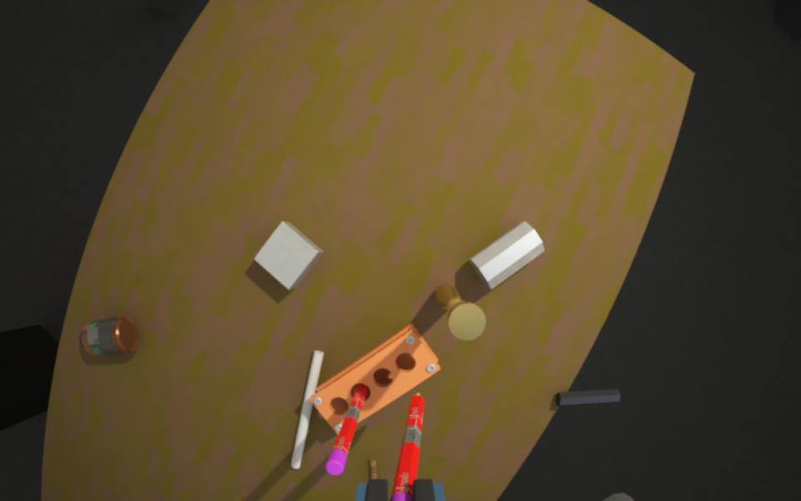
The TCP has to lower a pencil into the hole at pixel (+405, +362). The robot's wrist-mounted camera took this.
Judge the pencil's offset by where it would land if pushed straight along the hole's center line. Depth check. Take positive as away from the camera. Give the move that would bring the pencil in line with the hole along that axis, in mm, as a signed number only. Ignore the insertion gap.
-13
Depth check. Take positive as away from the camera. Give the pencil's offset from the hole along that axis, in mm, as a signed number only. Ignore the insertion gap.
+13
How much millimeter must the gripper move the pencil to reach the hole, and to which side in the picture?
9 mm to the left
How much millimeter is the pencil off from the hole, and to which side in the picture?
9 mm to the right
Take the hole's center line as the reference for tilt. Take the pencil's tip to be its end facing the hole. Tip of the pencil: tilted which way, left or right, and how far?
3.9° to the right
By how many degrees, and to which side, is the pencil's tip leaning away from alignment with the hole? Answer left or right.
3.9 degrees, right
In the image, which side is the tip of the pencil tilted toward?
Right
